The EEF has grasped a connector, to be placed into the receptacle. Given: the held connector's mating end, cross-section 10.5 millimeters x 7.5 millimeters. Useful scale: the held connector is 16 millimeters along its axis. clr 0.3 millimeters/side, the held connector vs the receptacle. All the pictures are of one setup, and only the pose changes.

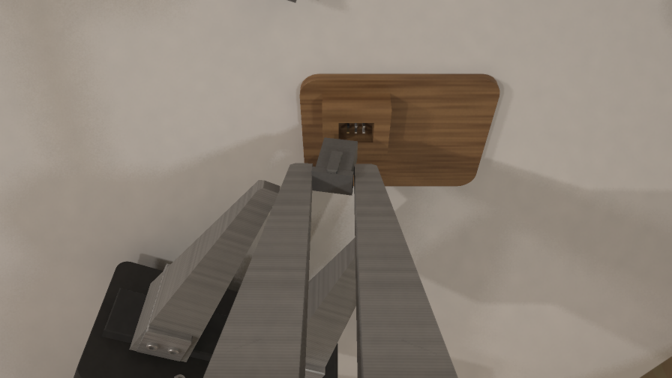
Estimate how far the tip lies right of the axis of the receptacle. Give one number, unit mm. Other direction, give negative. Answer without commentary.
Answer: -4.8
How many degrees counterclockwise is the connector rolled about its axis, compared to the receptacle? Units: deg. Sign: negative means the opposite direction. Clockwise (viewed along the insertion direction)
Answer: 0
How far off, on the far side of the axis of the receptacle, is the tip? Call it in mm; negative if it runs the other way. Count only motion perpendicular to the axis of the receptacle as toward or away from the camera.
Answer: +1.8
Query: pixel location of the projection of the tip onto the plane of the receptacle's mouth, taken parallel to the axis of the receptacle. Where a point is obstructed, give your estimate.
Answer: (341, 137)
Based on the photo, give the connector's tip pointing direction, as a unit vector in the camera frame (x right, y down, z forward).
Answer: [0.17, -0.70, 0.69]

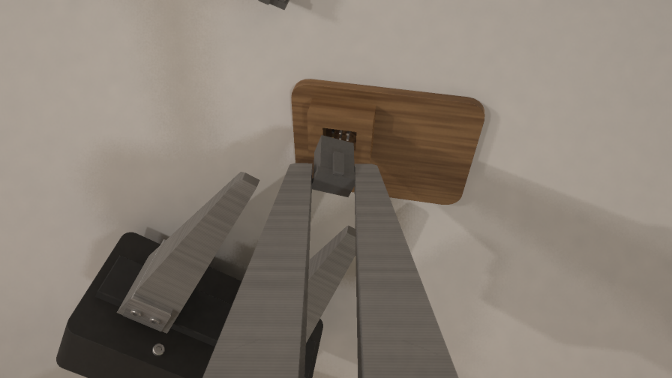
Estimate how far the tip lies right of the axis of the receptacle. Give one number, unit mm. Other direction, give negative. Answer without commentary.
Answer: -1.1
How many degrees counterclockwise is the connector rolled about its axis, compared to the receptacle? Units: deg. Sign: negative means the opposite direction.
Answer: -18
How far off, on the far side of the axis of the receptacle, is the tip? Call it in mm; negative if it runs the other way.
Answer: -3.8
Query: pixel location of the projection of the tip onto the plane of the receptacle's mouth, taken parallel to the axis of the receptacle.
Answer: (338, 130)
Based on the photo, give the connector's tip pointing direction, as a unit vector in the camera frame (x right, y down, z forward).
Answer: [0.00, -0.74, 0.67]

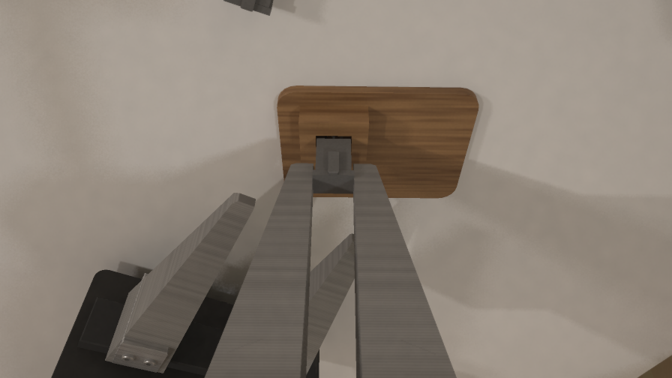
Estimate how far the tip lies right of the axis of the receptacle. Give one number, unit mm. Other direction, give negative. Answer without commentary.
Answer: 0.0
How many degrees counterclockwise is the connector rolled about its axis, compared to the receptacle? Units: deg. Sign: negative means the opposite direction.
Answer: 0
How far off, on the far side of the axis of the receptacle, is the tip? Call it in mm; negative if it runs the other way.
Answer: 0.0
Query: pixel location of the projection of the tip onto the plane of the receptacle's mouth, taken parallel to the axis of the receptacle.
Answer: (333, 145)
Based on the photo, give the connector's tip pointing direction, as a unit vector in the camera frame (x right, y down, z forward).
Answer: [0.00, -0.74, 0.67]

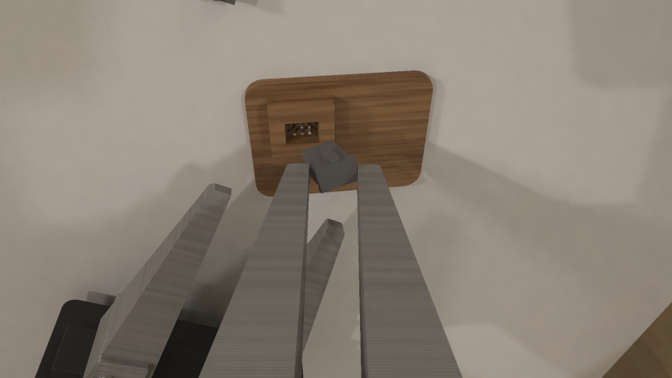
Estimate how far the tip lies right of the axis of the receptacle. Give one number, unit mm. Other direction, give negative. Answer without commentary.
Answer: +4.2
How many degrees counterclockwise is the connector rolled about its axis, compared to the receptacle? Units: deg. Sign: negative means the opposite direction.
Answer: +6
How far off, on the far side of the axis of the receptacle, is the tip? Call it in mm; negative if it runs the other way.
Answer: +2.1
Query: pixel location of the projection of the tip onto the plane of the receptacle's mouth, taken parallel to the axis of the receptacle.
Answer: (315, 136)
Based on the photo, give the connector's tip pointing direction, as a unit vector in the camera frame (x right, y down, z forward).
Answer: [-0.38, -0.41, 0.83]

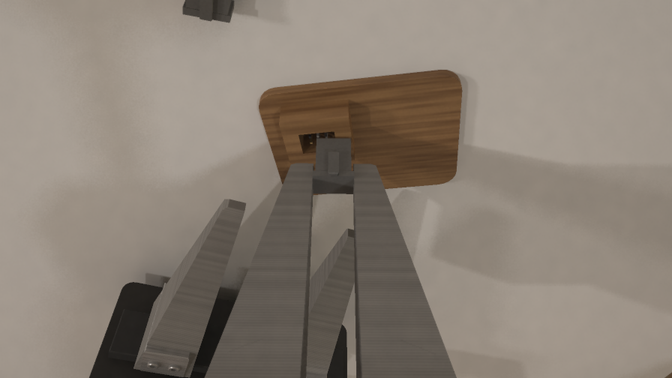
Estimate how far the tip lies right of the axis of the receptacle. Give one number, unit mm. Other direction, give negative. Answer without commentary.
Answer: +4.8
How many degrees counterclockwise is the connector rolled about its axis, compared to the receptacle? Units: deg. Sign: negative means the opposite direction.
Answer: -8
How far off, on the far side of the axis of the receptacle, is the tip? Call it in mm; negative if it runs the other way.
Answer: +0.2
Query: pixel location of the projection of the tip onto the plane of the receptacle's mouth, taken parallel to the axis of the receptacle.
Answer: (333, 143)
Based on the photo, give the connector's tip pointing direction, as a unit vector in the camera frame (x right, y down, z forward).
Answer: [0.00, -0.76, 0.65]

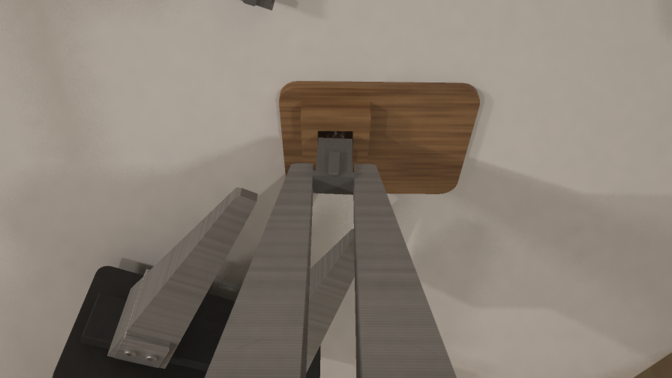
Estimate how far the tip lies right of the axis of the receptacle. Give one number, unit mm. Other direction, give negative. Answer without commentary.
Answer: 0.0
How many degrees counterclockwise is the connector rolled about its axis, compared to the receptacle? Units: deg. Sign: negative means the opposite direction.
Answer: 0
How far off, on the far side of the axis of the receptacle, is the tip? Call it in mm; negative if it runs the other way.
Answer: +0.3
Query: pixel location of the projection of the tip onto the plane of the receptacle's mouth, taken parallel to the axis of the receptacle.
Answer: (335, 141)
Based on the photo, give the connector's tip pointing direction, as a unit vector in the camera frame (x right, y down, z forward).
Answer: [0.04, -0.77, 0.64]

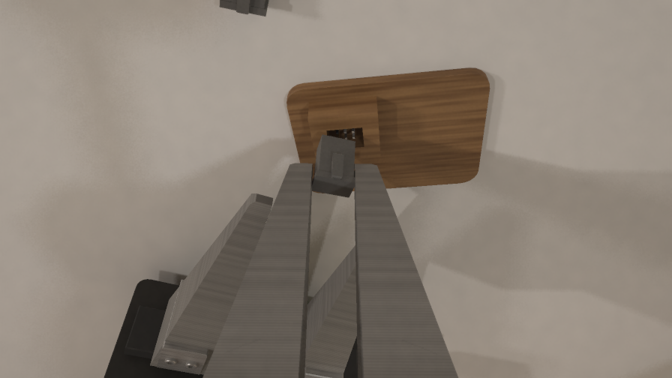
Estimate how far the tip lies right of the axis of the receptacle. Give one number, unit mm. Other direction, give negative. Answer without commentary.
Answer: -3.1
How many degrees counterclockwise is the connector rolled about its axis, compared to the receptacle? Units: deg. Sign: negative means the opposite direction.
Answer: -21
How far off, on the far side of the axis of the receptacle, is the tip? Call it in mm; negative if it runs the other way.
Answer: 0.0
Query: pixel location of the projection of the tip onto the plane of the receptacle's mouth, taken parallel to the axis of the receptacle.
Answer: (335, 138)
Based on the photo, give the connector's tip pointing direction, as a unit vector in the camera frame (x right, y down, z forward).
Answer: [0.05, -0.82, 0.57]

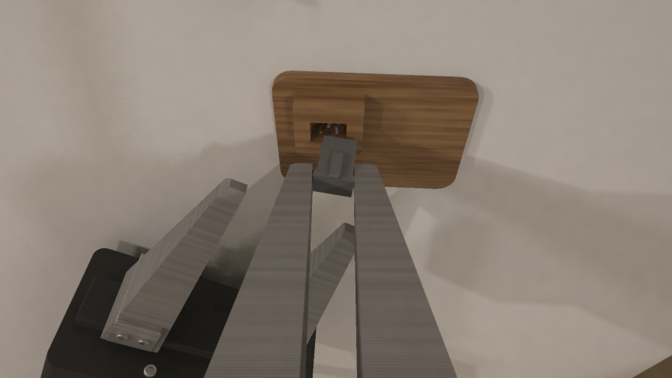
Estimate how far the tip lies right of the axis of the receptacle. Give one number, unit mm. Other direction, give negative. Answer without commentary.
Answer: +3.8
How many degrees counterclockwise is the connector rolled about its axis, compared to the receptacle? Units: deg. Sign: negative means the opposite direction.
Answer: -5
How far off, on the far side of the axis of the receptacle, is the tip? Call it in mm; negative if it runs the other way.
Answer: +3.4
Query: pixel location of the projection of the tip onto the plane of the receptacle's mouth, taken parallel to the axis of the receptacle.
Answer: (339, 141)
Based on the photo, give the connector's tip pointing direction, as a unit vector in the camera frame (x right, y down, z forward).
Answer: [0.13, -0.81, 0.58]
